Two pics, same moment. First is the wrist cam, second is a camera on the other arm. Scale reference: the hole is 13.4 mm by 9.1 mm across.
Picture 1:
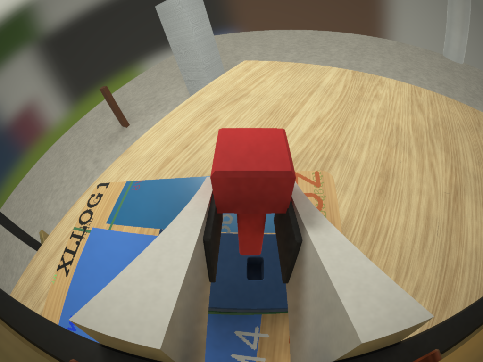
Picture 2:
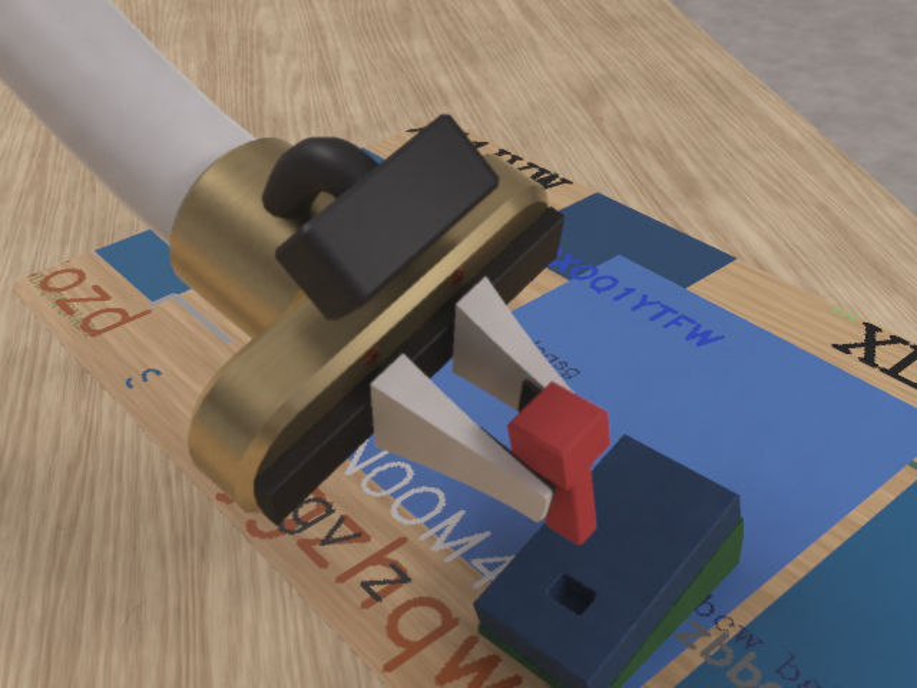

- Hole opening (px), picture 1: (255, 268)
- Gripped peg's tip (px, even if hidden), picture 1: (250, 241)
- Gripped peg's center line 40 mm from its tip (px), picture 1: (252, 173)
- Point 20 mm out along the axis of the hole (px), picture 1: (258, 255)
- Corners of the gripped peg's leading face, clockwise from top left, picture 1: (241, 229), (258, 229), (259, 254), (241, 254)
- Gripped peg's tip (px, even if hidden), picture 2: (571, 525)
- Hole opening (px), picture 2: (571, 593)
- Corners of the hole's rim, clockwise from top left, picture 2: (563, 571), (597, 594), (579, 616), (545, 593)
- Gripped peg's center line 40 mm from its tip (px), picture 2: (559, 438)
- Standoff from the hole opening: 32.8 mm
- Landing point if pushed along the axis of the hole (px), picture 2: (584, 584)
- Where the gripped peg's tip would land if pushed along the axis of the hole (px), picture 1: (246, 265)

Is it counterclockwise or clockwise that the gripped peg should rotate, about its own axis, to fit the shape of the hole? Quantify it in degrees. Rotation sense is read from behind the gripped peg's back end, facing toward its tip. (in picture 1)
0°

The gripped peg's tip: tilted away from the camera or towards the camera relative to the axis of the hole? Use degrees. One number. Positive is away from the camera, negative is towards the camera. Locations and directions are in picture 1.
-1

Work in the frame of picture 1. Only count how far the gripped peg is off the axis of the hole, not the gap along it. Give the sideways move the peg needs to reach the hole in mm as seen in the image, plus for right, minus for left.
+4.9 mm

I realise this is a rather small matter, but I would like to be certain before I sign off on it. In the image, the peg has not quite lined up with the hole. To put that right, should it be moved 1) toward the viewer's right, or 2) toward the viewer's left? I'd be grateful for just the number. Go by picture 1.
1

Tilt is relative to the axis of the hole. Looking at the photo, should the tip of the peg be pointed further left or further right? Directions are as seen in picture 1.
It should be pointed further left.

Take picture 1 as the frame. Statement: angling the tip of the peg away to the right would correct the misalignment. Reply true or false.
false

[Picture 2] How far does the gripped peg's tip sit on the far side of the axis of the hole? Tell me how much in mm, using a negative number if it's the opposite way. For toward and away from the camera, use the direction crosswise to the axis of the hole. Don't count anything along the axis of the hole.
2.0
